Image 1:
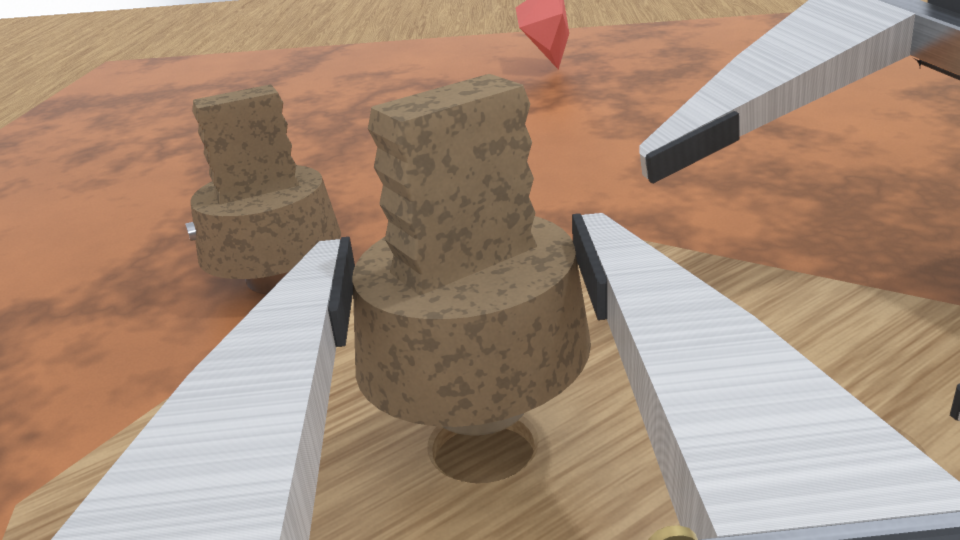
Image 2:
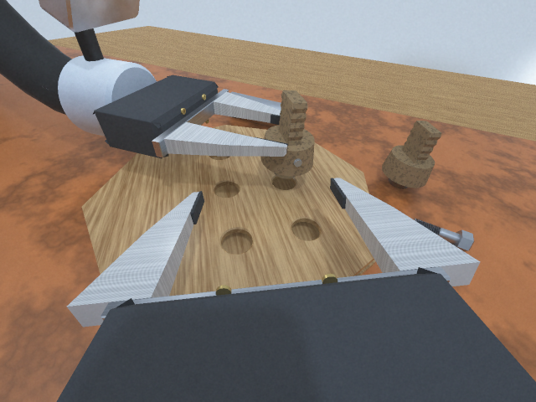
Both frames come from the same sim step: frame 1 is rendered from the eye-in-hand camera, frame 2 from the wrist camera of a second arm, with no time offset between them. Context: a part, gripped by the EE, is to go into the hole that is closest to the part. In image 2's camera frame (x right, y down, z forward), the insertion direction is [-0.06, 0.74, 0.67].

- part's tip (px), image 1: (478, 401)
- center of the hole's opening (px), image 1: (482, 442)
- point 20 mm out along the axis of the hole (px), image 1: (475, 370)
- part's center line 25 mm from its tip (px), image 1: (469, 304)
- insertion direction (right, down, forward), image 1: [0.08, 0.86, 0.50]
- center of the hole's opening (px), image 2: (284, 181)
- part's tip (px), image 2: (285, 171)
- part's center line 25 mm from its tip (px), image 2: (288, 147)
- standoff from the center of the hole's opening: 11.7 mm
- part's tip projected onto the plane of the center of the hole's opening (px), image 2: (284, 181)
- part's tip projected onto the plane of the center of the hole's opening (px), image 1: (482, 442)
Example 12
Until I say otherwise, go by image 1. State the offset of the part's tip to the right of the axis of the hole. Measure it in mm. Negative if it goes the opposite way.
0.0
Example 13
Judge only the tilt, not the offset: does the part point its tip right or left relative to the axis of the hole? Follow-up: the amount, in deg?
0.0°
